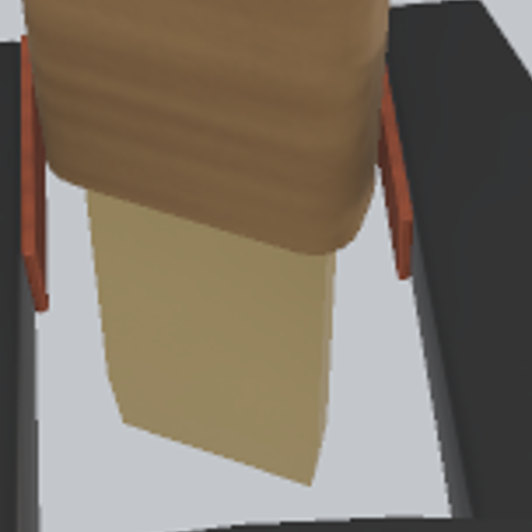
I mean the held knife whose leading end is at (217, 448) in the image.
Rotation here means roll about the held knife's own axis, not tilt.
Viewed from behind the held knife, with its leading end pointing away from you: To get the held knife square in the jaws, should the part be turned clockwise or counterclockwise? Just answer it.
Counterclockwise
